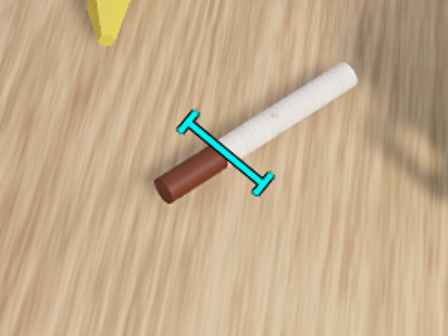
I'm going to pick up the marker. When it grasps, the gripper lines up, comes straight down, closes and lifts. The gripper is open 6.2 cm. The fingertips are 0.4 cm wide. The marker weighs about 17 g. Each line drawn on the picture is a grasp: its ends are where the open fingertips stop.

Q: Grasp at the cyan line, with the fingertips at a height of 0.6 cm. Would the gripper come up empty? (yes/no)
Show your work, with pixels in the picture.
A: Open fingertips: (187, 122) and (263, 184)
Way in: clear.
The fingers overlap it by 1.0 cm from their tips.
Width at the pads: 1.5 cm
Once gripped, the pads press on it head-on.
Weight: about 17 g
Center of mass: (258, 130), 2.4 cm horizontally from the middle of where it's gripped
The pads can hold that.
Answer: no
